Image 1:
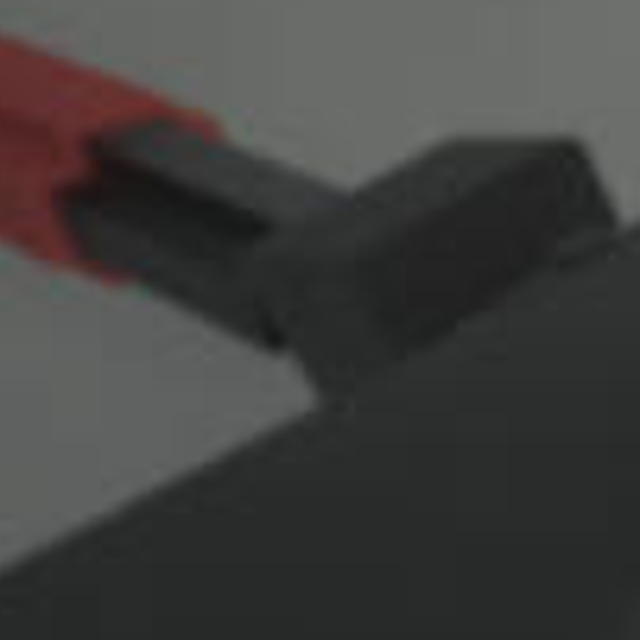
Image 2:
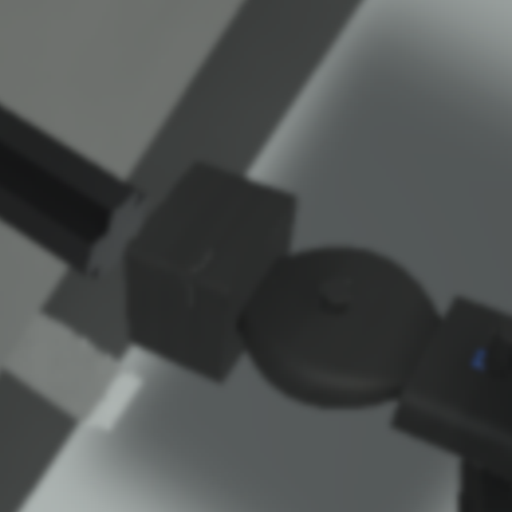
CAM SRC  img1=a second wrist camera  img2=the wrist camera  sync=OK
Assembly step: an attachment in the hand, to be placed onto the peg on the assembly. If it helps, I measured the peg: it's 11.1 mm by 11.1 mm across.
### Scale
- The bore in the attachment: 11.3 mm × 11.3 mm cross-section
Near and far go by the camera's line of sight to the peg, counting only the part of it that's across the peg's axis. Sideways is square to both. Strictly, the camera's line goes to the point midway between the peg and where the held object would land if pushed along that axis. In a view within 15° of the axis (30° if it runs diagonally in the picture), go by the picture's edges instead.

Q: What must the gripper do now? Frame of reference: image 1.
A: Tilt the attachment's tail end 10 degrees toward the bottom of the picture and 7 degrees further from the camera, pivoting on its leading end. Twist it 8 degrees clockwise, as seen from its tail end. Shift the attachment 1 mm toward the bottom of the picture and 1 mm nearer to the camera. Then push it straight on.
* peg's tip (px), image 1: (347, 286)
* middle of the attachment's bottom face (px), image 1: (414, 298)
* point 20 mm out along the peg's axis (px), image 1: (536, 371)
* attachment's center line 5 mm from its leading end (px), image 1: (458, 303)
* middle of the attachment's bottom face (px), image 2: (161, 253)
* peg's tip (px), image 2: (117, 236)
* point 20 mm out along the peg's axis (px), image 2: (264, 330)
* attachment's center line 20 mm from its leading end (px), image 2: (324, 319)
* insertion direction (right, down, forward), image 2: [-0.80, -0.56, 0.22]
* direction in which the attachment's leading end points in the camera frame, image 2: [-0.84, -0.41, 0.36]
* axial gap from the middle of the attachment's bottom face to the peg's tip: 5 mm
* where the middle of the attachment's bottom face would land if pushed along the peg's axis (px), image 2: (124, 230)
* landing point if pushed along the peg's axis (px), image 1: (368, 278)

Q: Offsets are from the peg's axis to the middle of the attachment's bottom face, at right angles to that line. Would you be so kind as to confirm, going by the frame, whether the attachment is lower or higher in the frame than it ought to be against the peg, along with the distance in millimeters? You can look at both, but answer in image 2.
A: Higher, 1 mm
